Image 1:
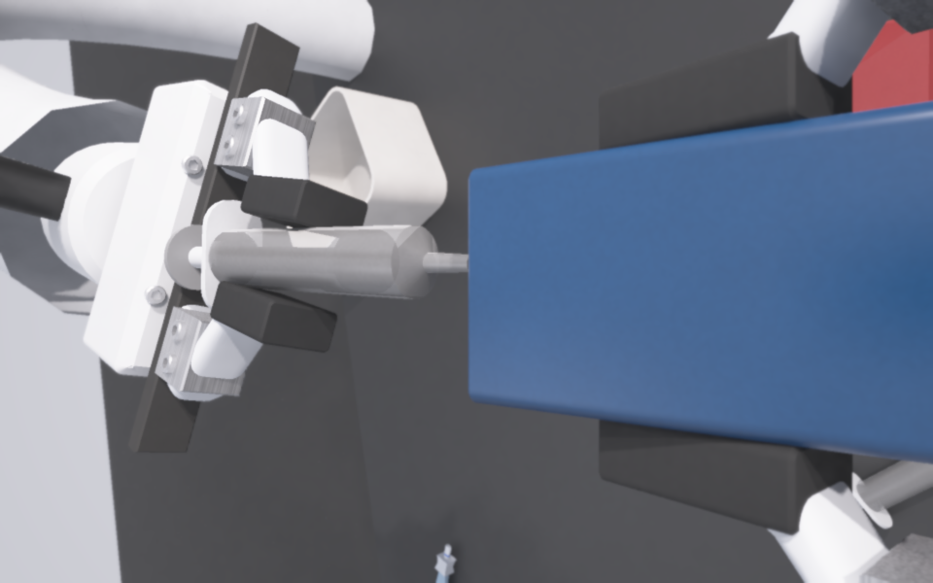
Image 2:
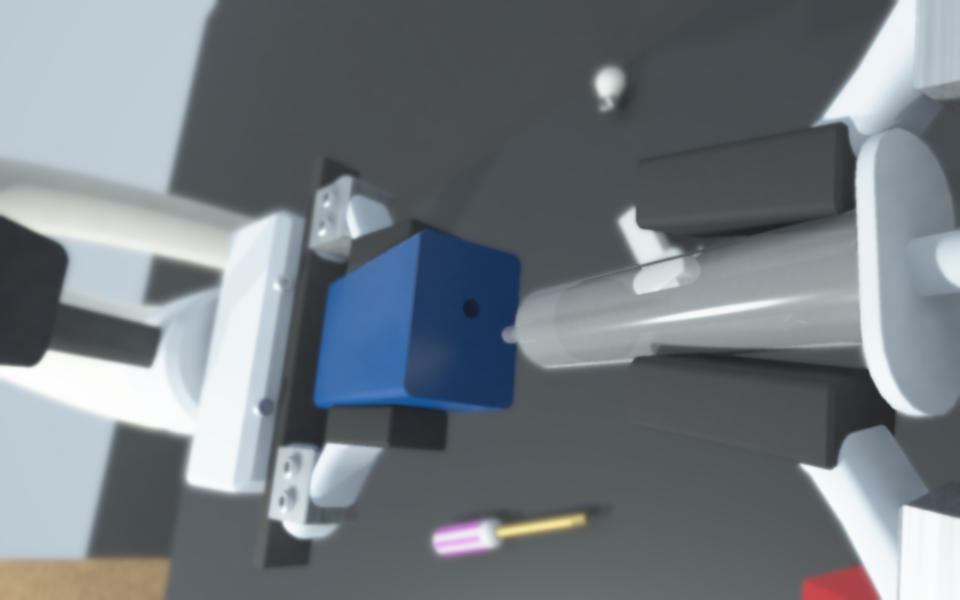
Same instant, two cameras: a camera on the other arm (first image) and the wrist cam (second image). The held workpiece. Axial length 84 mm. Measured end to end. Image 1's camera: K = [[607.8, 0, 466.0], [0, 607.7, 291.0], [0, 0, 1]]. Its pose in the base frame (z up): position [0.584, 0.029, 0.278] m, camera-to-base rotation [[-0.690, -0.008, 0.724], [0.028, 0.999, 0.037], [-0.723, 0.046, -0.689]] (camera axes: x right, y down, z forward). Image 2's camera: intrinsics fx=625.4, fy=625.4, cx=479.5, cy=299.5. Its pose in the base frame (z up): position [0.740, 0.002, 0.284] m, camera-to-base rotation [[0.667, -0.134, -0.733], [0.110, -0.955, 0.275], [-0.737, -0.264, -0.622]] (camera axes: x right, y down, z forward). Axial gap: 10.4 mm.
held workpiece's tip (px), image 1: [471, 263]
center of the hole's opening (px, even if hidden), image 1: [517, 302]
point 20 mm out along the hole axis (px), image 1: [419, 300]
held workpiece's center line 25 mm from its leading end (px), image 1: [365, 261]
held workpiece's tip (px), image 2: [508, 334]
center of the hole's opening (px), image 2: [471, 308]
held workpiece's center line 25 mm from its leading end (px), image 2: [599, 320]
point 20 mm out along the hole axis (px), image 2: [532, 289]
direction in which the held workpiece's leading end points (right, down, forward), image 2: [-0.51, 0.14, 0.85]
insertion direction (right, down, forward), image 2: [-0.54, 0.18, 0.83]
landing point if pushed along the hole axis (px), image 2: [478, 341]
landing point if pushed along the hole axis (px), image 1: [524, 261]

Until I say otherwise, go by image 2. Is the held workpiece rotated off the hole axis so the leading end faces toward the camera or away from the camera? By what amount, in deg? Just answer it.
2° away

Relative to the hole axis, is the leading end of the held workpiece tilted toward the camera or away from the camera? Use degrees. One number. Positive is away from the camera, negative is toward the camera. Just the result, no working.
2

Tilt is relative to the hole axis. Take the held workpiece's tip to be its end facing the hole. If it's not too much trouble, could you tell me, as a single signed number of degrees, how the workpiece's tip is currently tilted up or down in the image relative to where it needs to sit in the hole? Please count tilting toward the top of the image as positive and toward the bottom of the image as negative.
+2°

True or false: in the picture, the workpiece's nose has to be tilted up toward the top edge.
False

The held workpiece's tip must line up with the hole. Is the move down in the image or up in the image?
up

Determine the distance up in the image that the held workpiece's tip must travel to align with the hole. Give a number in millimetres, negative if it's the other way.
6.7

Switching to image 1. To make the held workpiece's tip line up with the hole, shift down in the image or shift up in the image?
down
